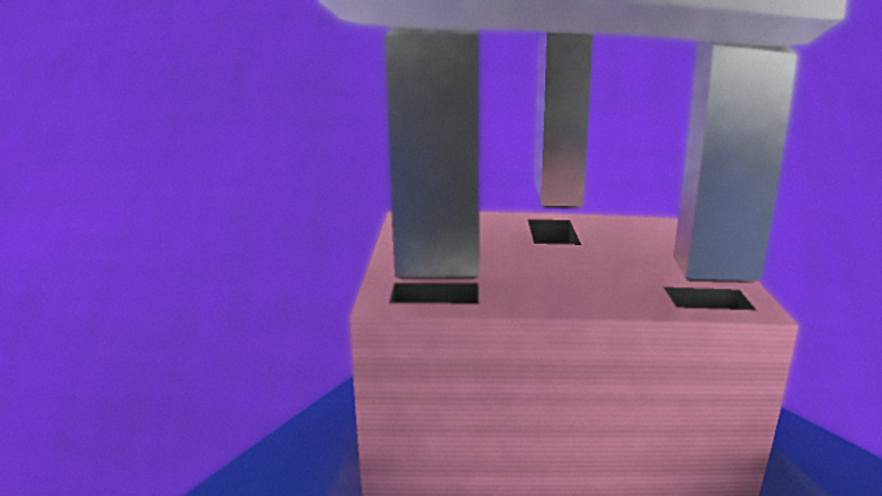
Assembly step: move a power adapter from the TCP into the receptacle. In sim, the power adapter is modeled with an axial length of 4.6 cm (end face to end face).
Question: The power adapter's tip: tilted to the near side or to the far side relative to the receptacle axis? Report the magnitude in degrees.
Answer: 6° to the far side
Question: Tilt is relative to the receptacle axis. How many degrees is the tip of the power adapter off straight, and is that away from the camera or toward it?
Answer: 6°, away from the camera
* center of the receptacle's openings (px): (561, 255)
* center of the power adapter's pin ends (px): (566, 224)
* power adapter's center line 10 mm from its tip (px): (572, 115)
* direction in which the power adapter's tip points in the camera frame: [0.00, 0.83, 0.56]
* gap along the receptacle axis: 2.9 mm
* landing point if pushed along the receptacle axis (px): (564, 255)
